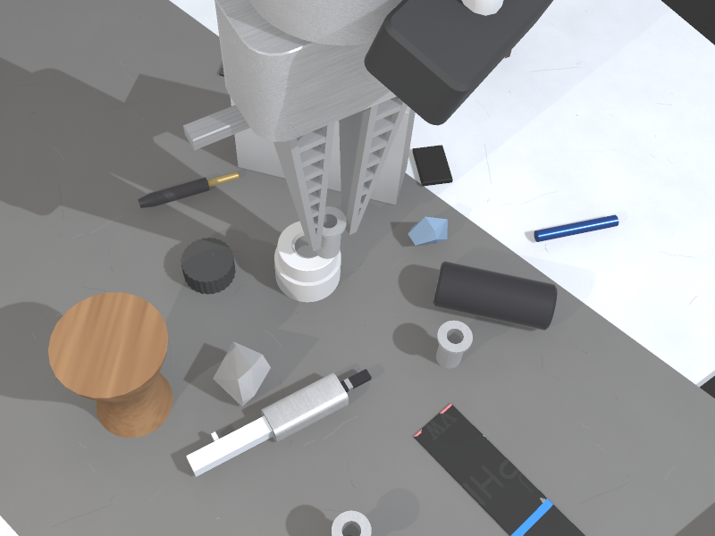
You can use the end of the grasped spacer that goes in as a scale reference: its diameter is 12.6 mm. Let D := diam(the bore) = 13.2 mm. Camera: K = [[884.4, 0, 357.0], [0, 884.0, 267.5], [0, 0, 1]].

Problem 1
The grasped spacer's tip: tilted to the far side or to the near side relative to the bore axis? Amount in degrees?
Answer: Near side, 1 degree

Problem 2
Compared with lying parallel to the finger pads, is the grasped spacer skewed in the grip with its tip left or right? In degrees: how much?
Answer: Left, 1 degree

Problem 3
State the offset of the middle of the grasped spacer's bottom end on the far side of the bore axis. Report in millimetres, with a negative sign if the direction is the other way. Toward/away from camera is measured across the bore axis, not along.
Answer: -2.0

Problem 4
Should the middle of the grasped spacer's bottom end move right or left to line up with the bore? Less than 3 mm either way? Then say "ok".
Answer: Left

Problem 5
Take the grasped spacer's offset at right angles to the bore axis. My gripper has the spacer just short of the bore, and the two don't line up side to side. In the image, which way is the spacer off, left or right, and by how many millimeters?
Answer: Right, 9.8 mm

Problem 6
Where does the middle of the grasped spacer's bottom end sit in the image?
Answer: (327, 248)

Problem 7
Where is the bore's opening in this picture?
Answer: (307, 244)

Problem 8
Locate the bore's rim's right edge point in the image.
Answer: (320, 244)

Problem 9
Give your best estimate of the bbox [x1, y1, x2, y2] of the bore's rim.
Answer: [294, 233, 320, 255]

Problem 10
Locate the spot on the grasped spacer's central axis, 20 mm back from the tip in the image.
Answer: (328, 225)

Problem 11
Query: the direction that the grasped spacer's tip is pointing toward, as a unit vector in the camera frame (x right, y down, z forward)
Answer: [-0.05, 0.52, 0.85]

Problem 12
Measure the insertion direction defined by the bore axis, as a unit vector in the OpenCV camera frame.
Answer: [-0.05, 0.51, 0.86]

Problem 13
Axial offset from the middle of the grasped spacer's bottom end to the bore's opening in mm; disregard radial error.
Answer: 0.2 mm

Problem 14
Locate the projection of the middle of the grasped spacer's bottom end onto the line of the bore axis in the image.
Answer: (307, 244)

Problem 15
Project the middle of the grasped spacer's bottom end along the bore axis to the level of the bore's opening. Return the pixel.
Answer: (327, 248)

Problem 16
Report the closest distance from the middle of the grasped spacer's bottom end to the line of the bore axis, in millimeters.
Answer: 10.0 mm
